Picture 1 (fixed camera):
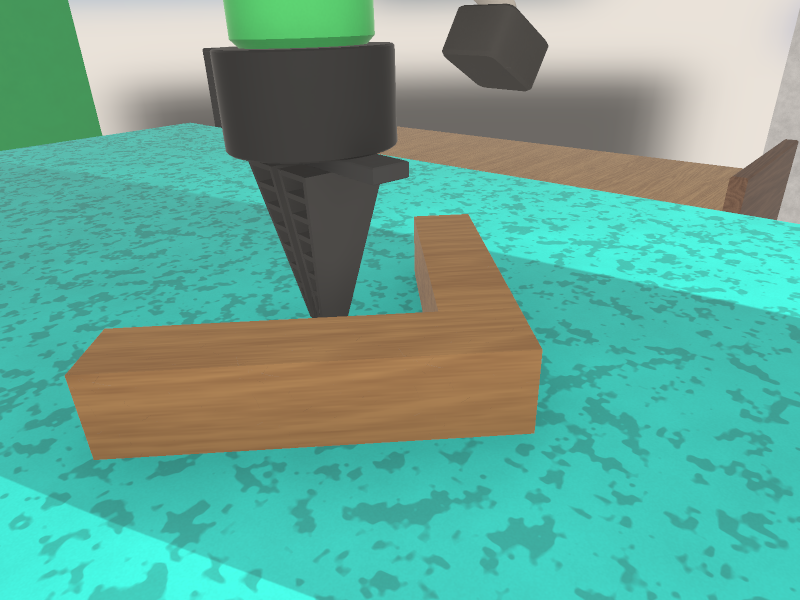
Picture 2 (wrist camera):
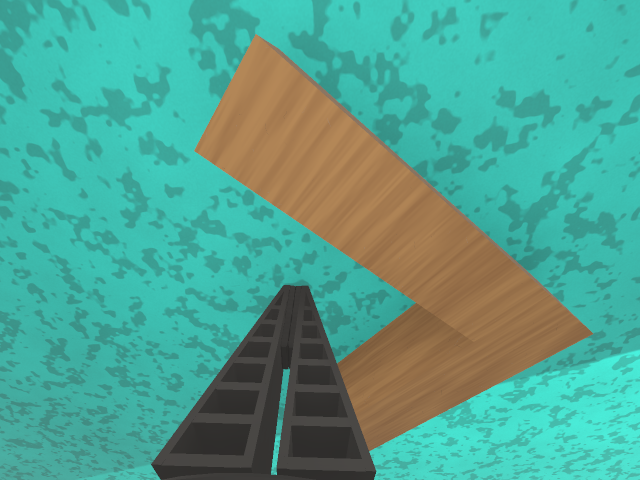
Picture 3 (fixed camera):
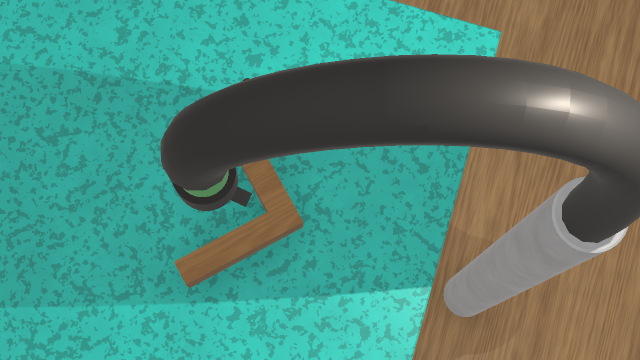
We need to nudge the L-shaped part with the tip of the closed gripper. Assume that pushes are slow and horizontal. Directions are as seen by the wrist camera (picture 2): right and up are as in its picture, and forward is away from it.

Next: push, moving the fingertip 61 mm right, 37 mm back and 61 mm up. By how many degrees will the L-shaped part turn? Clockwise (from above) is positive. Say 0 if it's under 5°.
27
